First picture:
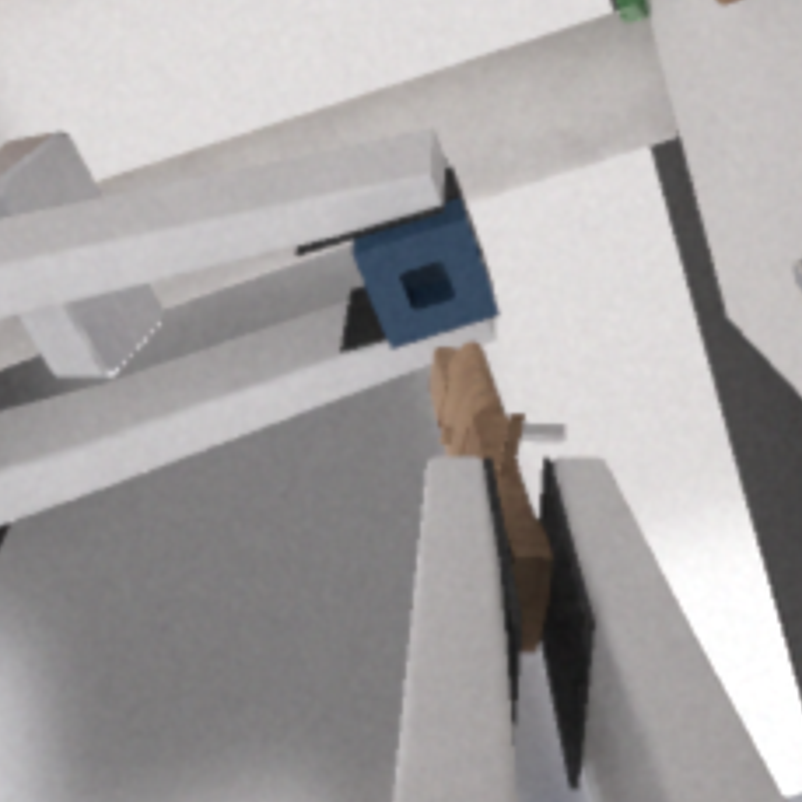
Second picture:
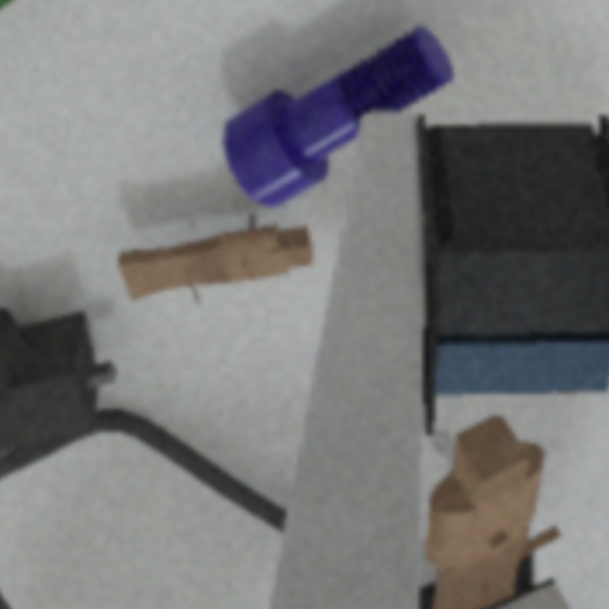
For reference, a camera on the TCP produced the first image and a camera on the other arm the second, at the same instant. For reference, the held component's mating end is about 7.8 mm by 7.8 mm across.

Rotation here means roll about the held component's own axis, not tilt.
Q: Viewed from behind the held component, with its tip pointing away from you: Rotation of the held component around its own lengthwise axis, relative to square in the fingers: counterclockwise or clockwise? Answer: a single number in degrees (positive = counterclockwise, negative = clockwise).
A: -6
